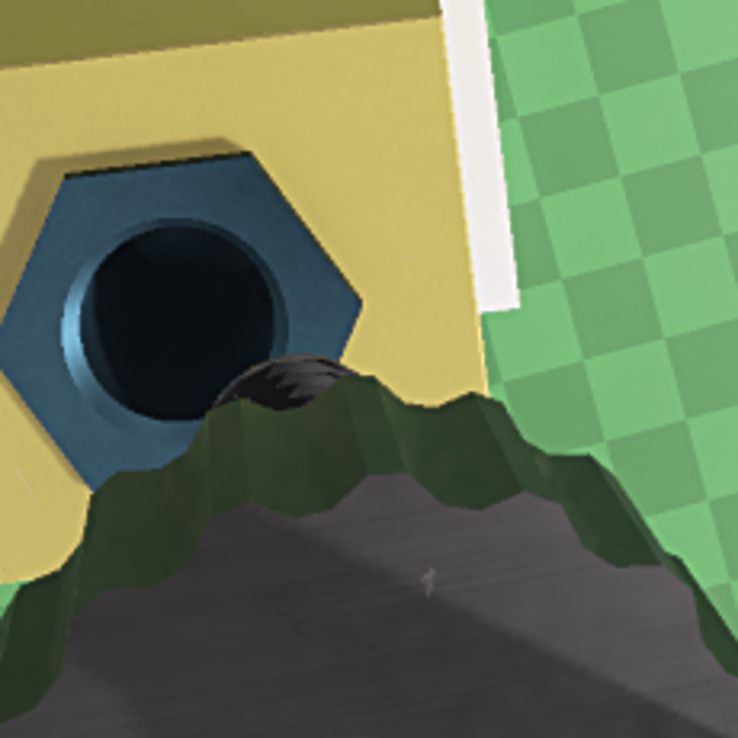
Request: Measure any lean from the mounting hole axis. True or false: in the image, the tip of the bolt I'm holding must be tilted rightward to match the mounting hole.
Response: True

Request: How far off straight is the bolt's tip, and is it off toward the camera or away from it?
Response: 10°, away from the camera

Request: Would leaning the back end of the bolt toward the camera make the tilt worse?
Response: Yes

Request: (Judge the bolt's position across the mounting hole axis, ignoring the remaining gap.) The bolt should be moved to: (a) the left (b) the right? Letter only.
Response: a

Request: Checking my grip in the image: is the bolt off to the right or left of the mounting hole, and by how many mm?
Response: Right, 14 mm

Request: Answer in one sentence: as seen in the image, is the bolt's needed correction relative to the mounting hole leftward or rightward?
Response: Its needed correction is leftward.
